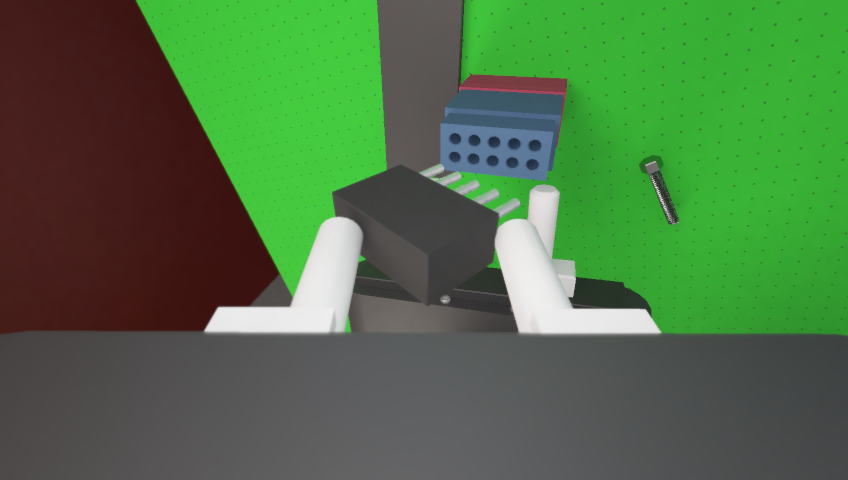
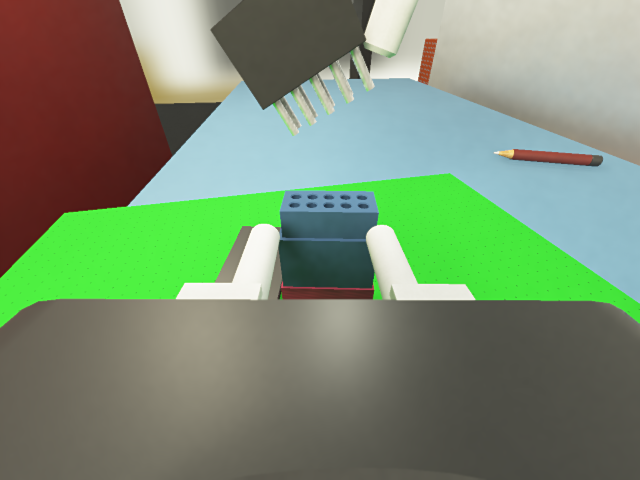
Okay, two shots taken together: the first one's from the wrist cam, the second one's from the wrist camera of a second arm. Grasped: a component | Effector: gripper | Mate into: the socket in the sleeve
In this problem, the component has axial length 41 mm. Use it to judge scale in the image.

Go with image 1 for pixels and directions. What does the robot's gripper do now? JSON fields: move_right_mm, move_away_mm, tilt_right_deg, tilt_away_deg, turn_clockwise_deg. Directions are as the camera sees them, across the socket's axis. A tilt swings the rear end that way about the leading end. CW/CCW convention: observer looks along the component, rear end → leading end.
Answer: {"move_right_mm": -0.1, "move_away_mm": 0.6, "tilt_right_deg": 28, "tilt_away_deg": -11, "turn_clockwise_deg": -2}
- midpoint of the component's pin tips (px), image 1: [474, 194]
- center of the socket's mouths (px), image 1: [493, 152]
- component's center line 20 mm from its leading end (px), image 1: [430, 217]
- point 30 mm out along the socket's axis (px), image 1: [479, 183]
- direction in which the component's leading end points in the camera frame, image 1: [0.73, -0.41, 0.55]
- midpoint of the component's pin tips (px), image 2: [331, 109]
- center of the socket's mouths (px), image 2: [329, 200]
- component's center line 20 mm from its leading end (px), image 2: [303, 56]
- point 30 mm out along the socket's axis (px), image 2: [330, 135]
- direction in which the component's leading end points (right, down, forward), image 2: [0.51, 0.68, 0.52]
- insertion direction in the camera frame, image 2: [0.00, 0.79, 0.61]
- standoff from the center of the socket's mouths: 39.7 mm
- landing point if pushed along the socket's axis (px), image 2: [329, 200]
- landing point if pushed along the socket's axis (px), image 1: [494, 150]
